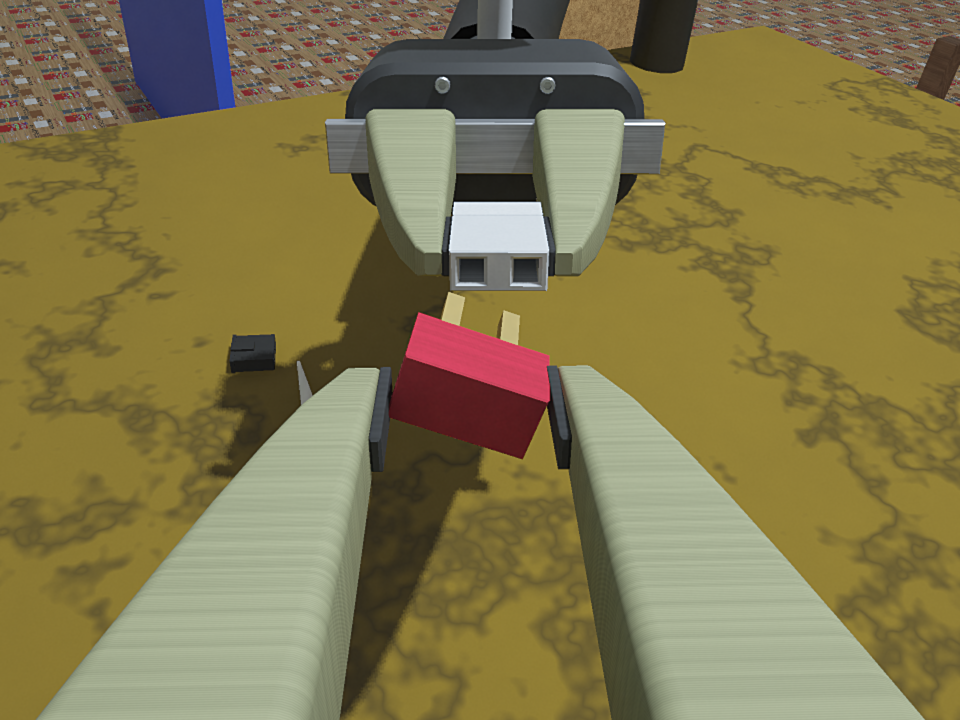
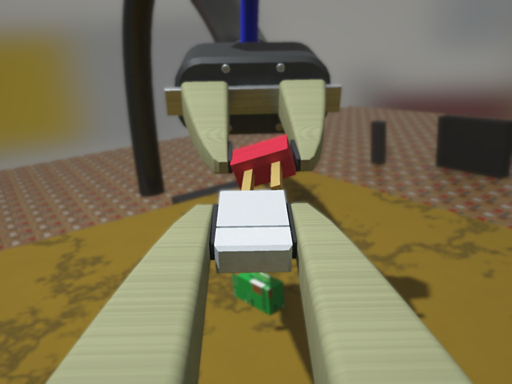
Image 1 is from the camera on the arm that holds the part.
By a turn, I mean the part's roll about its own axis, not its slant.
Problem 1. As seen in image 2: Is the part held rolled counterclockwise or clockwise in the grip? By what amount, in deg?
Counterclockwise, 18°
